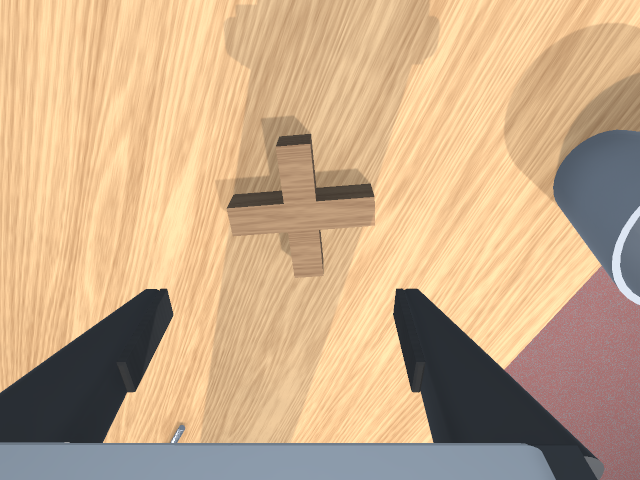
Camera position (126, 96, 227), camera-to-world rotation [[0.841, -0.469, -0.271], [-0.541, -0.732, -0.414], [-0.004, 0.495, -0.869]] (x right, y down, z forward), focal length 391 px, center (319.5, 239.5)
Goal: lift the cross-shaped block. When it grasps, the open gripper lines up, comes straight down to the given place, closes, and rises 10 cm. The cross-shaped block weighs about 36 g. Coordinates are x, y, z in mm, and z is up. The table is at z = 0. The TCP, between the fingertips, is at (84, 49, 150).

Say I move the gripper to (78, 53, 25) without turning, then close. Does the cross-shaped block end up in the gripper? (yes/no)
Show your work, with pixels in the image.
Open fingertips: (237, 152) and (342, 151)
Their height above the table: 25 mm
Way in: clear.
Between the pads: nothing. They close 4 mm short of it.
Answer: no

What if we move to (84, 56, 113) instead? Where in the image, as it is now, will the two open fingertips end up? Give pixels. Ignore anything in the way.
(193, 216) and (366, 216)

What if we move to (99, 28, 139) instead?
(273, 305) and (470, 305)
